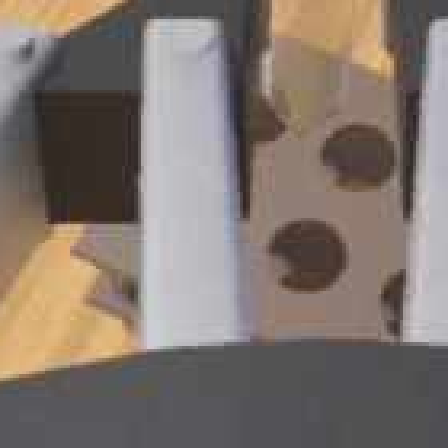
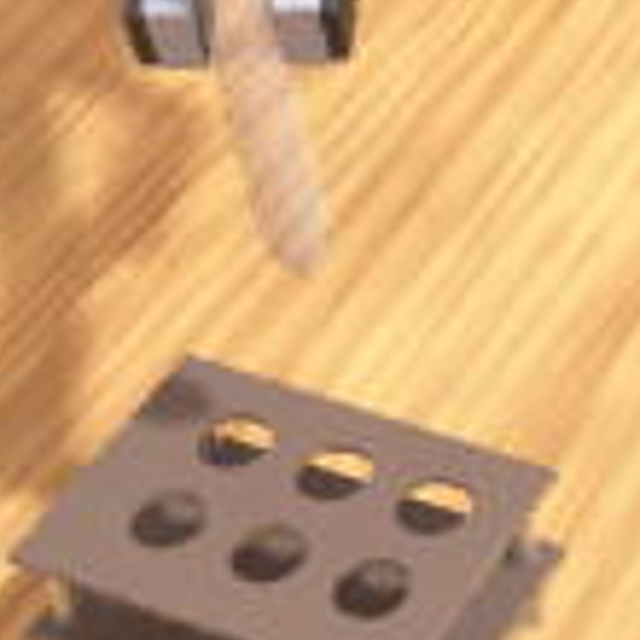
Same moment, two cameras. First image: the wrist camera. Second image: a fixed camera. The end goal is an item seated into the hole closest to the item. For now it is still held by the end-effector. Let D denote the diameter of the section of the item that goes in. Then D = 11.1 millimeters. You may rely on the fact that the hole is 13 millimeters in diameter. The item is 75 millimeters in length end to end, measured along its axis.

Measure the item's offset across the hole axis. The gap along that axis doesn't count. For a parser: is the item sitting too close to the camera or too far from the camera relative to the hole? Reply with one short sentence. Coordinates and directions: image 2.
It is too far from the camera.
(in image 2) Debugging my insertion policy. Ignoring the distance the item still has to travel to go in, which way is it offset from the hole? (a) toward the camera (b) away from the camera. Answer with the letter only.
b
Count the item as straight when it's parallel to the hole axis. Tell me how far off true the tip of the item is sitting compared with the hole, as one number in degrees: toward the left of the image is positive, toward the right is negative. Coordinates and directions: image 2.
-4°
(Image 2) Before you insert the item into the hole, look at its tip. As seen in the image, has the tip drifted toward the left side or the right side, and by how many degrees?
The right side, 4 degrees
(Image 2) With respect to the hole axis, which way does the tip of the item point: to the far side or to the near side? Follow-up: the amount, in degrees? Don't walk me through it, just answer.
1 deg to the far side
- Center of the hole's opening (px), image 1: (306, 255)
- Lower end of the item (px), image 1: (301, 128)
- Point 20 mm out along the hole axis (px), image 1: (305, 195)
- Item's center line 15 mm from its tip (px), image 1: (307, 66)
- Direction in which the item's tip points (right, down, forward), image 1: [-0.07, 0.67, 0.74]
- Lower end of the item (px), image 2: (305, 276)
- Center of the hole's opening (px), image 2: (332, 473)
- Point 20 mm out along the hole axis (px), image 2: (318, 386)
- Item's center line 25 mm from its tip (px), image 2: (276, 162)
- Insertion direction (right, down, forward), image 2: [0.02, 0.84, 0.54]
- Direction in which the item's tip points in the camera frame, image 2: [0.08, 0.81, 0.58]
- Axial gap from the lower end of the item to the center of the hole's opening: 43 mm
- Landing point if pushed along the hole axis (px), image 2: (335, 465)
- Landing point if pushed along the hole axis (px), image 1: (304, 265)
